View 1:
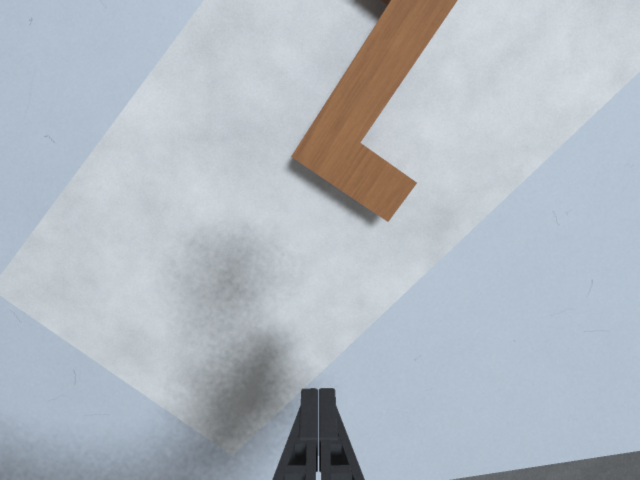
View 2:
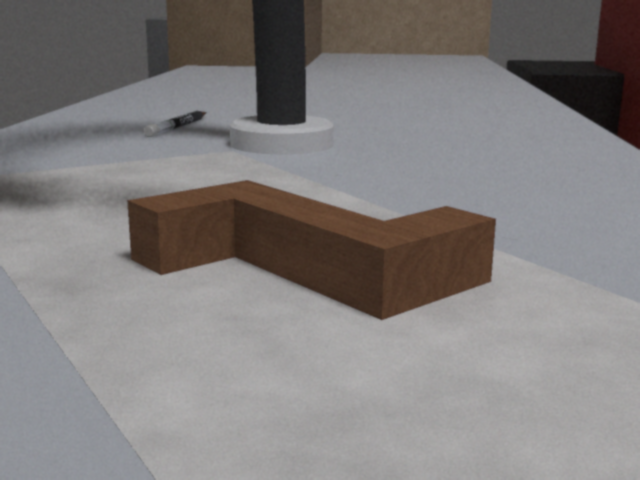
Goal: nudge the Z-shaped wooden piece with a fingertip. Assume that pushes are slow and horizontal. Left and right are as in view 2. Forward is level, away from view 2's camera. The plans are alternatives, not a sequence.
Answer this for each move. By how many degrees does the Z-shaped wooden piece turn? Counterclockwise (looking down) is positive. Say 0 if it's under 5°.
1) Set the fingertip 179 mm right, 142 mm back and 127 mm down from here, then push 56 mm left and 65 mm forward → 0
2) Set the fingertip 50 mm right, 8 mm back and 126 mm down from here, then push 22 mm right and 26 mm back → 0
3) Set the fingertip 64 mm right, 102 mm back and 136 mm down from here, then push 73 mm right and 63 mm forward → -24
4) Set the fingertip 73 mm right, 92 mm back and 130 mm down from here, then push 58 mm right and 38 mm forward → 0
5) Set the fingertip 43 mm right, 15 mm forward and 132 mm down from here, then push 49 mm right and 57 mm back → 0
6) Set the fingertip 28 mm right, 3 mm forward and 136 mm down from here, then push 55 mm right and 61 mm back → 12
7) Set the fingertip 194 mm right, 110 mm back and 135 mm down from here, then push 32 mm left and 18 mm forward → 0
